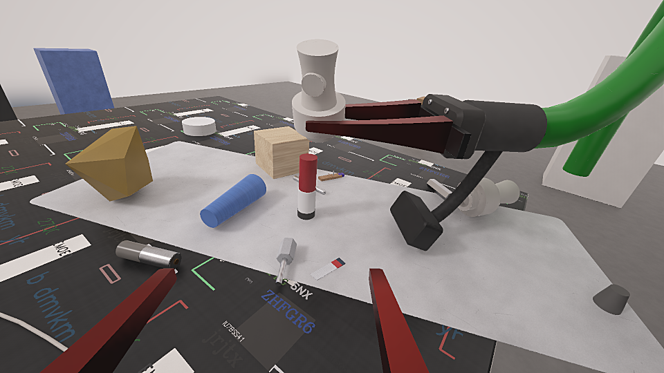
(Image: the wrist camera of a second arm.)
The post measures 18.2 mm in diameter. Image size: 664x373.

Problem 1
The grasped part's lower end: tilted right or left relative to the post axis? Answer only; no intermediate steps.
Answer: right
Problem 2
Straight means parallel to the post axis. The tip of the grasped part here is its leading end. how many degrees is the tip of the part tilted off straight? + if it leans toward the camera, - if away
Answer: -18°
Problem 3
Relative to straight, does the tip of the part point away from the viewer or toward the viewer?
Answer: away
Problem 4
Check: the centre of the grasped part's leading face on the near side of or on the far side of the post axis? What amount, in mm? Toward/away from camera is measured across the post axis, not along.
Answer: Hard to tell from this view: somewhere between 15.0 mm to the near side and 3.0 mm to the near side. A closer look or another angle would help.
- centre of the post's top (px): [308, 156]
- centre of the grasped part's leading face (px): [319, 133]
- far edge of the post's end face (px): [308, 153]
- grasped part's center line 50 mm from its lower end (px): [318, 82]
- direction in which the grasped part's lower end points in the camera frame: [-0.02, 0.67, 0.75]
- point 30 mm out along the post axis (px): [309, 127]
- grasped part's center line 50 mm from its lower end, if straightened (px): [322, 76]
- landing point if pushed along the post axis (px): [317, 159]
